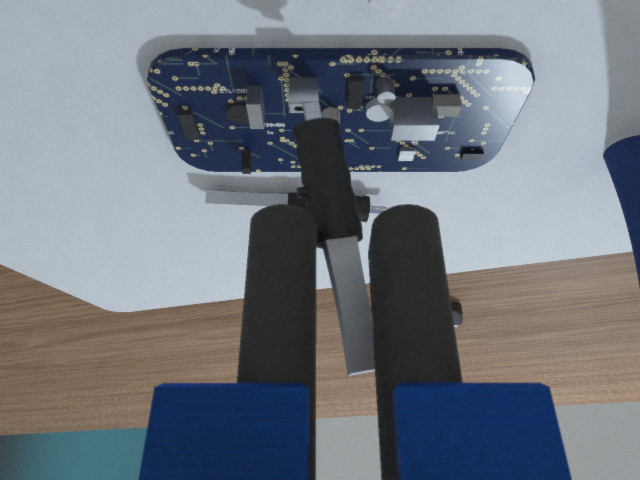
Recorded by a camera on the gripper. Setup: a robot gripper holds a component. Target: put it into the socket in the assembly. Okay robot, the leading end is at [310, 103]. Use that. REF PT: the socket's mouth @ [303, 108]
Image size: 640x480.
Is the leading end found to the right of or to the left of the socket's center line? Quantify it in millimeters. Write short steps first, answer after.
Leading end at [310, 103], socket at [303, 108]
Gap along the axis ≈ 1.1 mm
Pushed straight in, it lands at [310, 99]
Its miss has a component of 7.1 px to the right
Scale that way ≈ 4.4 px/mm
Offset = 7.1 / 4.4 = 1.6 mm
Answer: Right, 1.6 mm
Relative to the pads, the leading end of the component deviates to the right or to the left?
Left
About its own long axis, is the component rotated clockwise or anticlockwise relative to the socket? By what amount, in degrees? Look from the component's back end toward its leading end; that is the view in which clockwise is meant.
Clockwise, 6°
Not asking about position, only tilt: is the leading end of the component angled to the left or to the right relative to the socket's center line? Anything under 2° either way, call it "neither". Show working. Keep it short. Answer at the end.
Leading end at [310, 103]
50 mm back along its center line: [356, 322]
If it were straight, that would be at [309, 319]
The difference has a component of 48.2 px to the right
At about 5.25 px/mm, that's 48.2 / 5.25 = 9.2 mm
Its back end leans asin(9.2 / 50) = 11° that way, so its leading end points to the left
Answer: Left
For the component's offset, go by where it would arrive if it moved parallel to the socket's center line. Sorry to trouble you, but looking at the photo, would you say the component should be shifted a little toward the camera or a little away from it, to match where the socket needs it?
away
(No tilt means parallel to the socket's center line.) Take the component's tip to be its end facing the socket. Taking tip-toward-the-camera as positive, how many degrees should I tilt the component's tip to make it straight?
-6 degrees
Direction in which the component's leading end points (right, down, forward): [-0.18, -0.93, 0.31]
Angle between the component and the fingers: 18°
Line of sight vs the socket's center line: 51°
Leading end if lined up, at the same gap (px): [303, 112]
